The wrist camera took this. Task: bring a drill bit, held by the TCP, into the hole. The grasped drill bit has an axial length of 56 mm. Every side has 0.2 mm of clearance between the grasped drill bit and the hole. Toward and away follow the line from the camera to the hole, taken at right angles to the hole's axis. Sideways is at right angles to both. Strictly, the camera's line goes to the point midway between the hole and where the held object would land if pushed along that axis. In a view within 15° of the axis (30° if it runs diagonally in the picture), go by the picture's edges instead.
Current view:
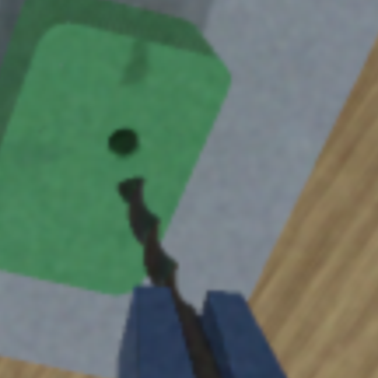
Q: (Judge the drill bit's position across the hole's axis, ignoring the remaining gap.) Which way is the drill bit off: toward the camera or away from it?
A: Away from the camera, 2 mm.

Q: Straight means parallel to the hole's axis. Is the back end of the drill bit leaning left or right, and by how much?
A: Left, 3°

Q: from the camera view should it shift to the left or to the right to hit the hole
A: to the right

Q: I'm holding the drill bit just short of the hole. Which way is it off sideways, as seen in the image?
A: Left.

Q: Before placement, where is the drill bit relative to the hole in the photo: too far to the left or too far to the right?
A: It's too far to the left.
